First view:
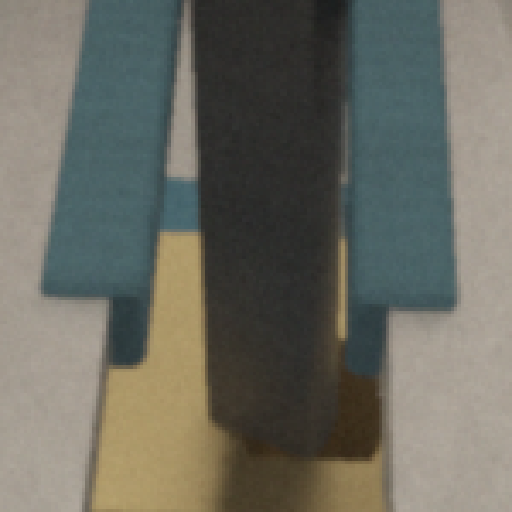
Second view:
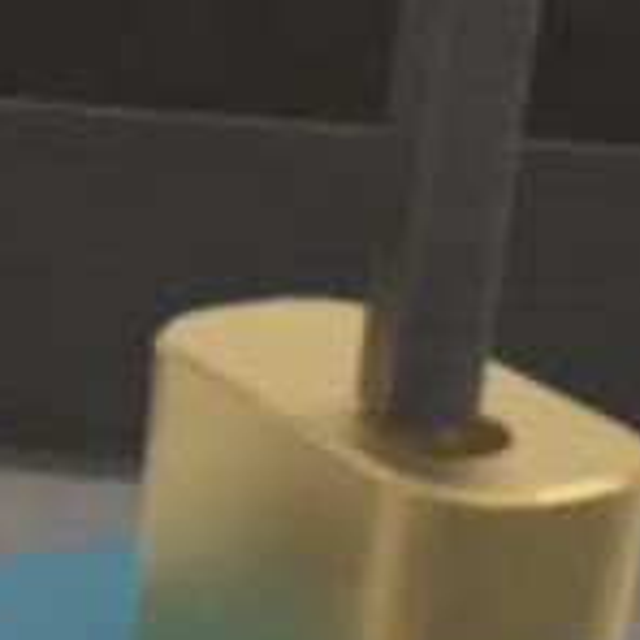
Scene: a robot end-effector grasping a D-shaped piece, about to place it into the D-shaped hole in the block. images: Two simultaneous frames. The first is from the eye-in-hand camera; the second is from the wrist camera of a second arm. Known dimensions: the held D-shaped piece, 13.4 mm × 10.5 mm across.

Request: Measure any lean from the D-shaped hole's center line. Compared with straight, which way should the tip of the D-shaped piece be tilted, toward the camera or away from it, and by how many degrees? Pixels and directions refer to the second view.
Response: Away from the camera, 3°
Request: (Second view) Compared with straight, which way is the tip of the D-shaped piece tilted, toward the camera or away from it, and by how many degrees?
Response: Toward the camera, 3°
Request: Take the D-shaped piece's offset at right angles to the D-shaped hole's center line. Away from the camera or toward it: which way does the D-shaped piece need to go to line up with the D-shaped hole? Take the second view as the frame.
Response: toward
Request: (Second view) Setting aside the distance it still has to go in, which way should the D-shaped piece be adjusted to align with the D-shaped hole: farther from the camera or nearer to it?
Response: Nearer
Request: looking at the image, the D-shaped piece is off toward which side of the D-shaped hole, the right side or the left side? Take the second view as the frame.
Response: the left side
